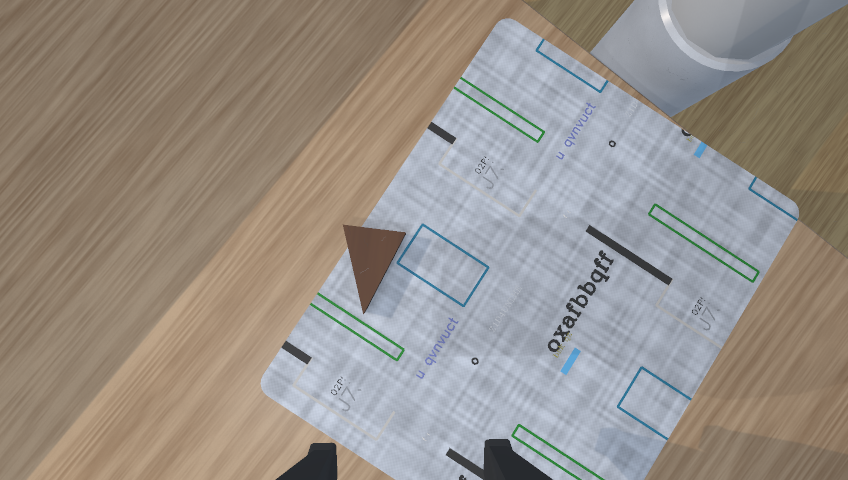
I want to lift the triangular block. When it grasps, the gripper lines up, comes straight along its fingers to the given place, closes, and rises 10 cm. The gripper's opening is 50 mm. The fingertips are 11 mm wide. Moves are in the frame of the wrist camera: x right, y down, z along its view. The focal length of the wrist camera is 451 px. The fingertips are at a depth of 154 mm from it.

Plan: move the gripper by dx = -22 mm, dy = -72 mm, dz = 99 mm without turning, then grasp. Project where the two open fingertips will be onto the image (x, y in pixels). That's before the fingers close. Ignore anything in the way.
(332, 245) and (421, 244)

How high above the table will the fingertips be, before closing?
27 mm

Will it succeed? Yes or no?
No
